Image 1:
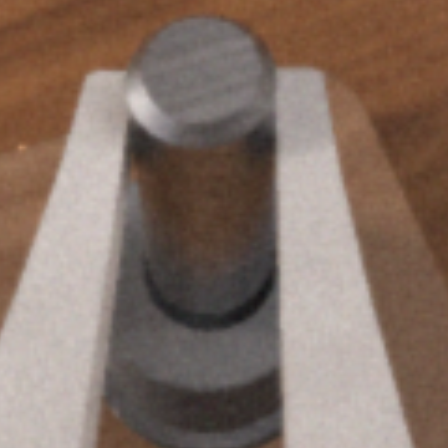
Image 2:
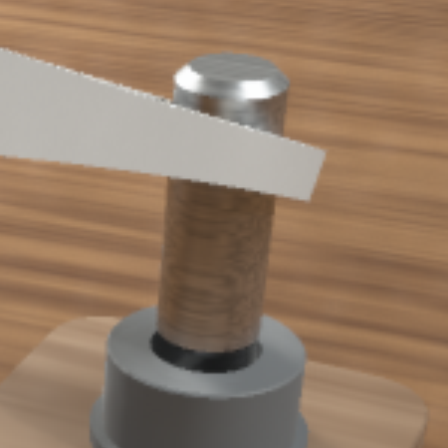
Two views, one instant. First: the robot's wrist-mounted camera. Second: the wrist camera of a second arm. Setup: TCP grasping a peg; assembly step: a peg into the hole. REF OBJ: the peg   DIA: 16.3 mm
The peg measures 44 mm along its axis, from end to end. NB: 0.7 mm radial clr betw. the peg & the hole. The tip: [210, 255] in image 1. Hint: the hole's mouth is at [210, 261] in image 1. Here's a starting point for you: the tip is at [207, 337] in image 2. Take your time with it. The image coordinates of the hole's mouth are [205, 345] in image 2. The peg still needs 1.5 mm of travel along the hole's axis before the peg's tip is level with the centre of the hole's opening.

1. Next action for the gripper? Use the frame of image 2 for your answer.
It's lined up and straight, so slide it straight in.
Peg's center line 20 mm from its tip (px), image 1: [206, 178]
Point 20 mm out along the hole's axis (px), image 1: [206, 185]
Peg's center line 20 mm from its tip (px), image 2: [218, 219]
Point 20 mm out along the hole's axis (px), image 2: [217, 229]
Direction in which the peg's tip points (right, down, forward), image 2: [-0.01, 0.84, 0.54]
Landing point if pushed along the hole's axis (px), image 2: [206, 345]
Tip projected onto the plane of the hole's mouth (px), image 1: [210, 260]
